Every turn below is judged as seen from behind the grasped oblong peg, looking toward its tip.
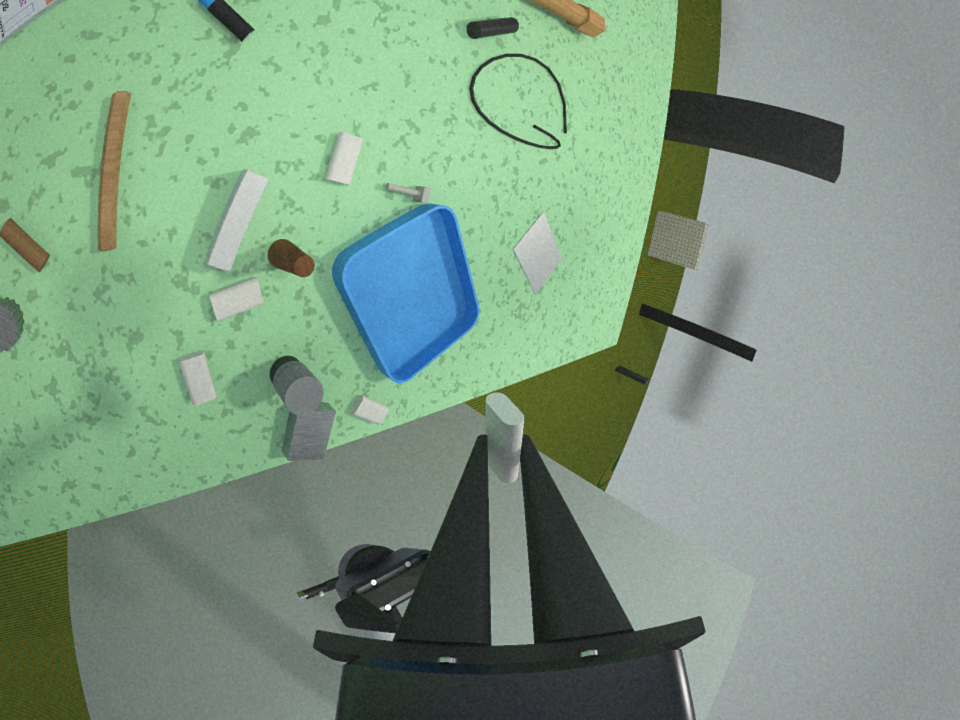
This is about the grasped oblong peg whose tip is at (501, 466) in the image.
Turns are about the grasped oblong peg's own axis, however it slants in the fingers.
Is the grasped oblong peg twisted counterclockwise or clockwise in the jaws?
Counterclockwise

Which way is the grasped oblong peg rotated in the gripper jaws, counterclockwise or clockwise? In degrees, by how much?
29 deg counterclockwise
